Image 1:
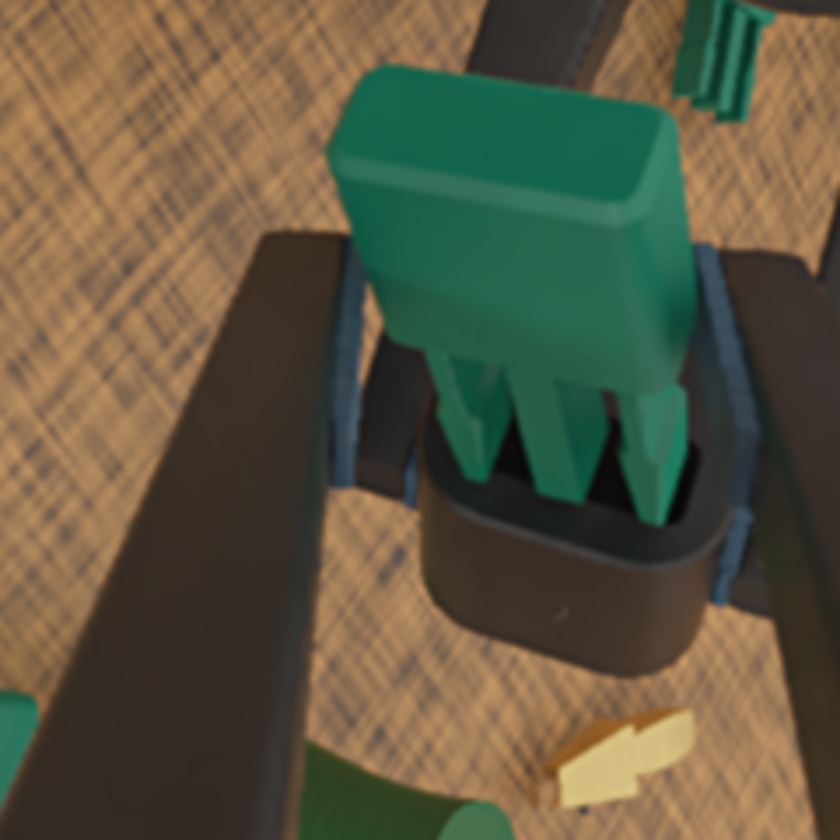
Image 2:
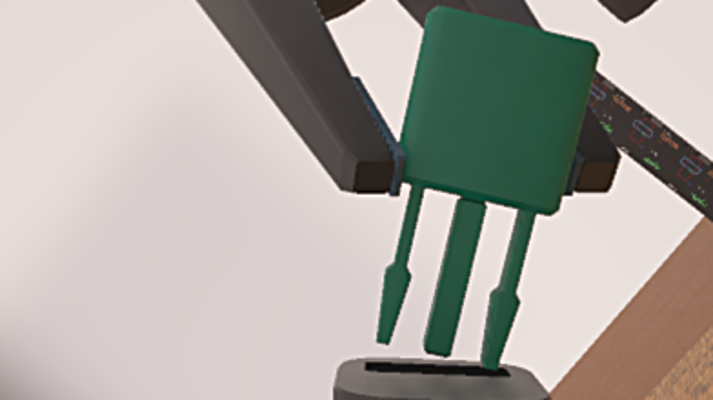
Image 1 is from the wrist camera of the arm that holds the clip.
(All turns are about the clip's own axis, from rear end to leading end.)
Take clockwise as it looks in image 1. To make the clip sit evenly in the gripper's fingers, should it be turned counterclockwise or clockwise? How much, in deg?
19 degrees counterclockwise
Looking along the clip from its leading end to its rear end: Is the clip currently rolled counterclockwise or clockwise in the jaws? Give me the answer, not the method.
counterclockwise
